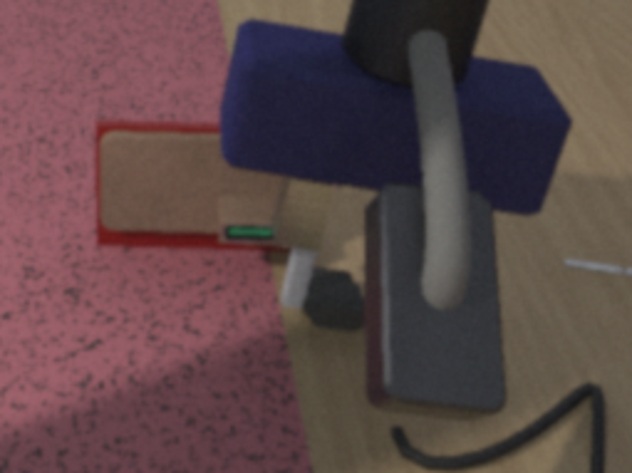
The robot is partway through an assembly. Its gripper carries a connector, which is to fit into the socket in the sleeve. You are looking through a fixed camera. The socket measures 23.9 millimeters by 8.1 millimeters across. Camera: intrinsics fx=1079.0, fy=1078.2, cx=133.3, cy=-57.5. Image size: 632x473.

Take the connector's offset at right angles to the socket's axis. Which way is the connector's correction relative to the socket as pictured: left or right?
Left

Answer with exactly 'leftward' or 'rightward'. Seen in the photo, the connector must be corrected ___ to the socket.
leftward

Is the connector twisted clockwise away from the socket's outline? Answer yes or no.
Yes

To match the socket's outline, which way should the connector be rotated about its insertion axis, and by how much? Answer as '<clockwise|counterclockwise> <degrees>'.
counterclockwise 9

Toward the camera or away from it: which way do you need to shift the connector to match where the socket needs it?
Toward
